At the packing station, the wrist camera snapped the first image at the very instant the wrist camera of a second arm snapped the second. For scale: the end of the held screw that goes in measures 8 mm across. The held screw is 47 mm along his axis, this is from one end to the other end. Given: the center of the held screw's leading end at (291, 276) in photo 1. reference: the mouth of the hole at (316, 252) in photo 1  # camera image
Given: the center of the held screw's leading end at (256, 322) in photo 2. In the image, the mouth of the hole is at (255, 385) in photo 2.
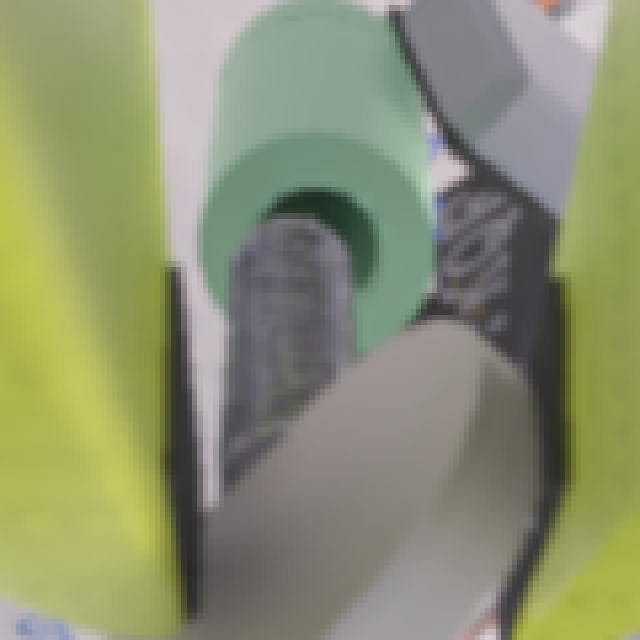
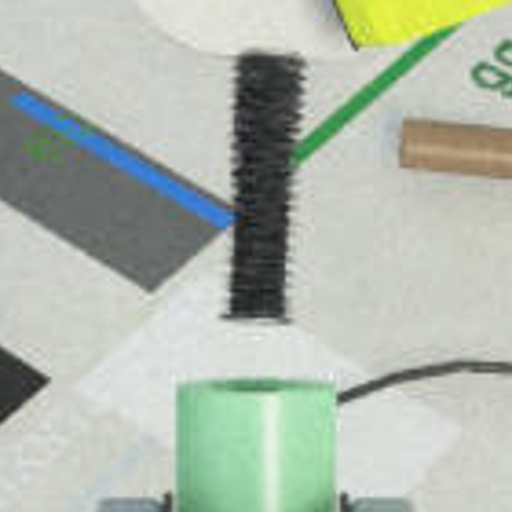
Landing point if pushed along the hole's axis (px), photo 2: (256, 383)

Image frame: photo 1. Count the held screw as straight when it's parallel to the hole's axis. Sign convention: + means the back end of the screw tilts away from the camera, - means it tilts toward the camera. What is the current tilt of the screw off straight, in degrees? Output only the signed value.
-3

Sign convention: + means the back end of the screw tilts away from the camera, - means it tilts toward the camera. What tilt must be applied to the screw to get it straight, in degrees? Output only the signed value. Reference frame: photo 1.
+3
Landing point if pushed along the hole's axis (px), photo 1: (293, 232)

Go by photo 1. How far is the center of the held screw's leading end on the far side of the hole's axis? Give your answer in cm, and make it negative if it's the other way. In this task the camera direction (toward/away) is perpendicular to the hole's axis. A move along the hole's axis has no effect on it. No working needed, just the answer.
-0.13

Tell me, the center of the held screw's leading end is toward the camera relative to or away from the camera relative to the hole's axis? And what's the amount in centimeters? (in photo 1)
Toward, 0.13 cm

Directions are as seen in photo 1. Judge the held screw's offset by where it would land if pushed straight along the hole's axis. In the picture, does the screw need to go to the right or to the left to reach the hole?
It needs to go to the right.
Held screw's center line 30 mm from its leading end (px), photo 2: (271, 19)
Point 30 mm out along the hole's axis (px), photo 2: (255, 78)
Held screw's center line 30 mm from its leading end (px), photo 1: (288, 528)

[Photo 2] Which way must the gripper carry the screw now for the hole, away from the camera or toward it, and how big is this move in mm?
Toward the camera, 2.0 mm.

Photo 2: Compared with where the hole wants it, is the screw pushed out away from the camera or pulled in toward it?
Pushed out

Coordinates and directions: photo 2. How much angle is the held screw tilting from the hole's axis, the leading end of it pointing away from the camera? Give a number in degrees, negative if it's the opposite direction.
-1

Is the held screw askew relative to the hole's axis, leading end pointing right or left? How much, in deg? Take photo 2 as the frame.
Left, 3°

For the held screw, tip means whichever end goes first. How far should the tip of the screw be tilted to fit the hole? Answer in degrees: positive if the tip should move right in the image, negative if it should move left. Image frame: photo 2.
+3°
